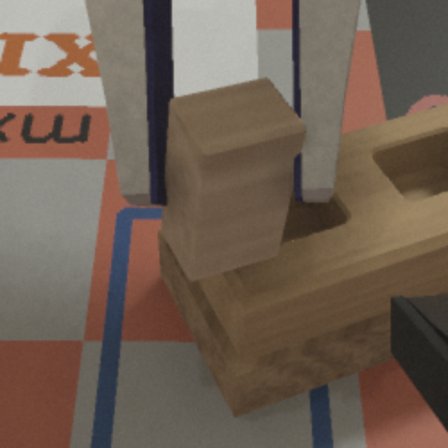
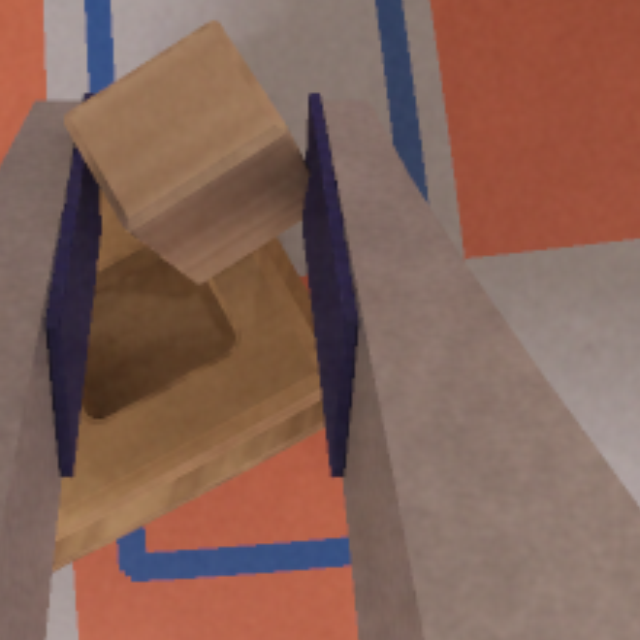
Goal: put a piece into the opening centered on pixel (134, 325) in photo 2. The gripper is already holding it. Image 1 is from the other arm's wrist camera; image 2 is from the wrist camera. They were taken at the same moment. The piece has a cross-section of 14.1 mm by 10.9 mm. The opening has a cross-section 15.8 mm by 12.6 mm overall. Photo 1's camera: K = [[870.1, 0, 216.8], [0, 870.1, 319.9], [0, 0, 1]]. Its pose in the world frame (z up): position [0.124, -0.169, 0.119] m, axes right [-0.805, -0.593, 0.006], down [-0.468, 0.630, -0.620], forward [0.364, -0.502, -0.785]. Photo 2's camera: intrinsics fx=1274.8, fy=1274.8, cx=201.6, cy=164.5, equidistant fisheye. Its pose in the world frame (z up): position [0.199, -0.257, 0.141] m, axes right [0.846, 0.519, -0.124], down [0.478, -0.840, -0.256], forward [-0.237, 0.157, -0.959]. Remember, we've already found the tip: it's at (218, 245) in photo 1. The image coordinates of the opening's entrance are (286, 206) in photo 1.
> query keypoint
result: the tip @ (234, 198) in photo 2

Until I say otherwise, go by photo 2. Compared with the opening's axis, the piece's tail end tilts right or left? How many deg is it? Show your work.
Tip at (234, 198)
20 mm back along its center line: (184, 138)
If it were straight, that would be at (208, 138)
The difference has a component of 24.3 px left
At about 12.89 px/mm, that's 24.3 / 12.89 = 1.9 mm
Its tail end leans asin(1.9 / 20) = 5° that way, so its tip points right
Answer: left, 5°

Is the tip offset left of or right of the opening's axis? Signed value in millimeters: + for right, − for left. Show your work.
Tip at (234, 198), opening at (134, 325)
Gap along the axis ≈ 2.4 mm
Pushed straight in, it lands at (236, 204)
Its miss has a component of 102.4 px right
Scale that way ≈ 10.63 px/mm
Offset = 102.4 / 10.63 = 9.6 mm
Answer: +9.6

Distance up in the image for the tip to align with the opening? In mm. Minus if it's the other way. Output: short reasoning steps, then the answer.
Tip at (234, 198), opening at (134, 325)
Gap along the axis ≈ 2.4 mm
Pushed straight in, it lands at (236, 204)
Its miss has a component of 119.1 px up in the image
Scale that way ≈ 10.54 px/mm
Offset = 119.1 / 10.54 = 11.3 mm
Answer: -11.3

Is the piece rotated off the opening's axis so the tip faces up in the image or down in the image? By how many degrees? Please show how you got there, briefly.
Tip at (234, 198)
20 mm back along its center line: (184, 138)
If it were straight, that would be at (208, 138)
The difference has a component of 1.2 px up in the image
At about 12.48 px/mm, that's 1.2 / 12.48 = 0.1 mm
Its tail end leans asin(0.1 / 20) = 0° that way
Answer: 0°

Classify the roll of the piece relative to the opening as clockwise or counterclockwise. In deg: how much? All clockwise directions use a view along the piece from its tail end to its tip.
counterclockwise, 2°

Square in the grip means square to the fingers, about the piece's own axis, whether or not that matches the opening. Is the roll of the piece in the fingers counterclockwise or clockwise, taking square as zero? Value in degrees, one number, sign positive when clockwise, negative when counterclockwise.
-30
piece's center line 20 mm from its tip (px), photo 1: (234, 138)
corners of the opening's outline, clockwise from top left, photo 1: (223, 194), (313, 167), (351, 219), (257, 249)
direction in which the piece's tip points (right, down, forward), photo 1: [-0.10, 0.61, 0.79]
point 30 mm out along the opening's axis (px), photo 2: (59, 267)
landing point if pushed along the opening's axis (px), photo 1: (218, 256)
